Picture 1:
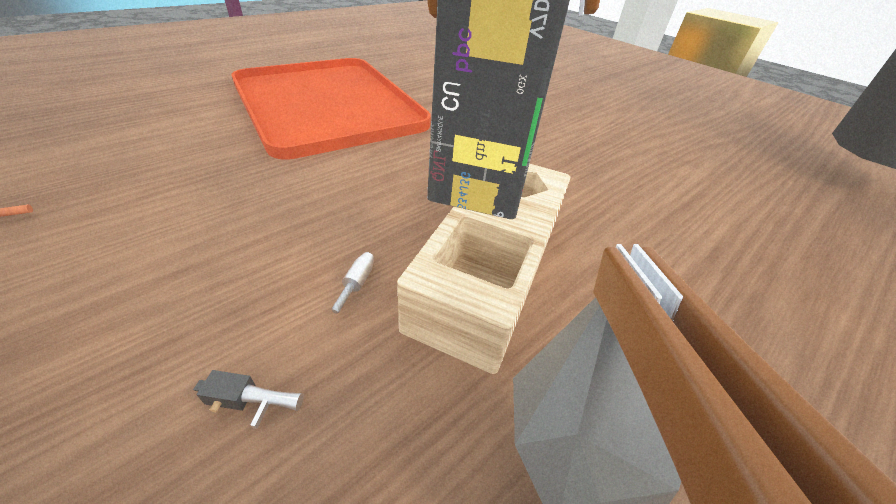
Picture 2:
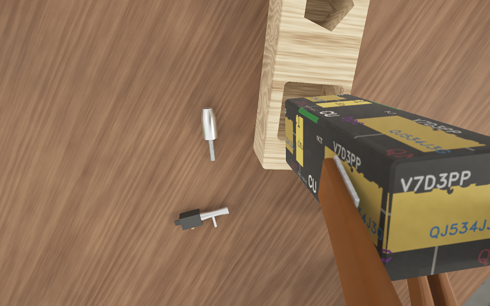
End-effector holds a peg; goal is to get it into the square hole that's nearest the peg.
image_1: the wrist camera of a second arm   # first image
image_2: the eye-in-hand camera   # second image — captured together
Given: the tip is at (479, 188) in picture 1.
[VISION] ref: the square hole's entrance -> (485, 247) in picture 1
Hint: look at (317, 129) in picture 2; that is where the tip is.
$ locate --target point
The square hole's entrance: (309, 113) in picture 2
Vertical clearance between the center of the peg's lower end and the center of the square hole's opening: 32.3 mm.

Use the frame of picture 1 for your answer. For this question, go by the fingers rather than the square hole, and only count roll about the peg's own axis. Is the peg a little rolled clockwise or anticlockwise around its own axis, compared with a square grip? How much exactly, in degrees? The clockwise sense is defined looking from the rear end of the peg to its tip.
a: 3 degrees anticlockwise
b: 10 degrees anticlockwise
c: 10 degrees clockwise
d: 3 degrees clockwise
a
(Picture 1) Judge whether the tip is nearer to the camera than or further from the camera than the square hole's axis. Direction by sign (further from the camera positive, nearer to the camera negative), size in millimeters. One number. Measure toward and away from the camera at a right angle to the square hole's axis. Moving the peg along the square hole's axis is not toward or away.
0
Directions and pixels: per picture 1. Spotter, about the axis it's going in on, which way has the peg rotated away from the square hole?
Counterclockwise
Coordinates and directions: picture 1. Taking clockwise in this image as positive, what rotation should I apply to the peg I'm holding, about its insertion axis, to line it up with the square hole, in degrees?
+9°
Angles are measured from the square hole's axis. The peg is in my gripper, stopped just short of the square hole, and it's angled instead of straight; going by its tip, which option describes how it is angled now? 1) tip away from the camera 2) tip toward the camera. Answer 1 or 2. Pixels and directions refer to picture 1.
2
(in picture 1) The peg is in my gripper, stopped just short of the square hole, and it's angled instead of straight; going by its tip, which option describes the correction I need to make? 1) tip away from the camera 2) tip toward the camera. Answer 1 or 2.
1
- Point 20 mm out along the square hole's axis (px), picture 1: (491, 214)
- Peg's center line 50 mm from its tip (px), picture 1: (499, 60)
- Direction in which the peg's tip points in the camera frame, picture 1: [-0.08, 0.76, 0.65]
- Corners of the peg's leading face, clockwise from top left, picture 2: (286, 100), (348, 95), (345, 155), (286, 161)
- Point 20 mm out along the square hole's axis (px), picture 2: (321, 121)
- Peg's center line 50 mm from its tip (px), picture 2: (363, 160)
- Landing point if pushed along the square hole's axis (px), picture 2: (298, 115)
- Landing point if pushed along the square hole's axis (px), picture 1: (470, 244)
